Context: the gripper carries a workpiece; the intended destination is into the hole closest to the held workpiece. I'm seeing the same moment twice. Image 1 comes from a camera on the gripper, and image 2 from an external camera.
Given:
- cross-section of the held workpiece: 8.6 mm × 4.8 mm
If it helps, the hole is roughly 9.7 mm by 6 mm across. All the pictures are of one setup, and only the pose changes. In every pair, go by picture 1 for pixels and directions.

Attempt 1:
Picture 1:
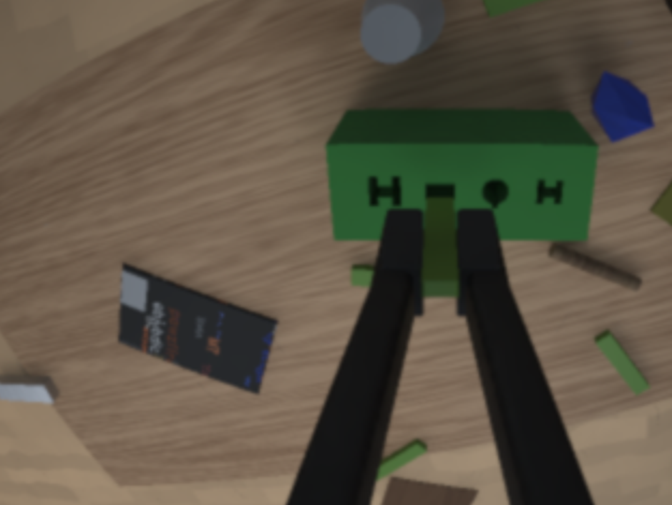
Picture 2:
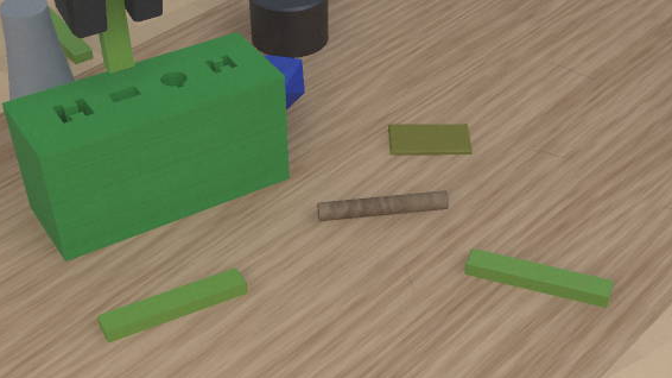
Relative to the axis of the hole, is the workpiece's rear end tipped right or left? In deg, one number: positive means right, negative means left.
0

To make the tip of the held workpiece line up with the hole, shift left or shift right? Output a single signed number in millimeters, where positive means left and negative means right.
0

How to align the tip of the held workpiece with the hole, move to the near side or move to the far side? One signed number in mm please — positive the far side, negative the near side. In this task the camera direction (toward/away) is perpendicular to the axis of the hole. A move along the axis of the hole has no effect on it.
0

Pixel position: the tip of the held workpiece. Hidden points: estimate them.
(440, 204)

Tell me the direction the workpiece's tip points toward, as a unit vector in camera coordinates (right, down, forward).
[0.00, -0.46, 0.89]

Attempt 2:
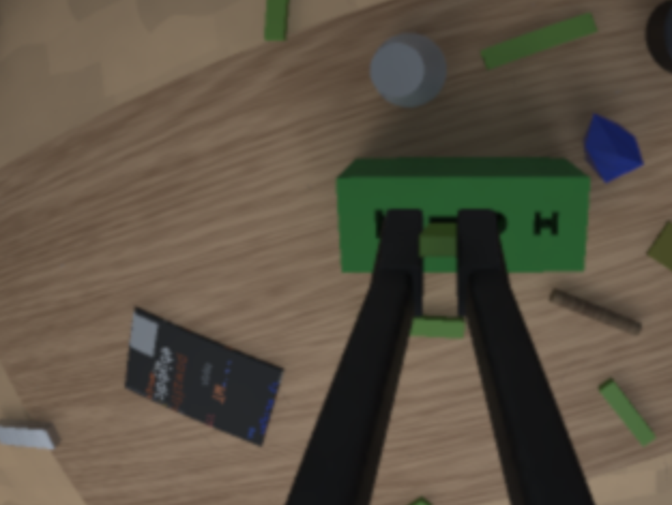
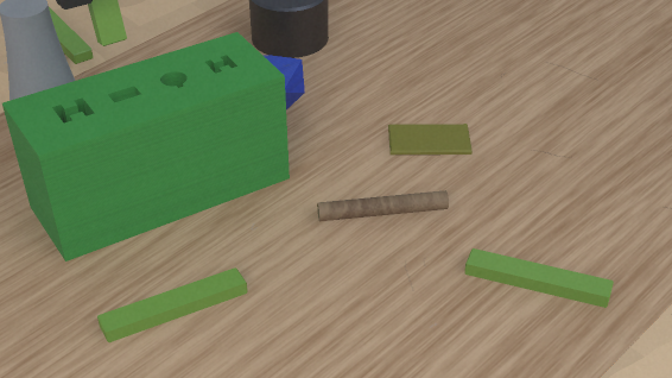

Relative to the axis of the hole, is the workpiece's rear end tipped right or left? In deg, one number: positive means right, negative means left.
-1

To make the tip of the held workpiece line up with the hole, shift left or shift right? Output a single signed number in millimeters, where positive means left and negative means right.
0

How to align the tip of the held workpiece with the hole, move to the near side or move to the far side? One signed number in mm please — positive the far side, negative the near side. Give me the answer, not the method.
3

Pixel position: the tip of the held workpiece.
(442, 230)

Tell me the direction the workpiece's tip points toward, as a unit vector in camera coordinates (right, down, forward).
[0.03, -0.08, 1.00]
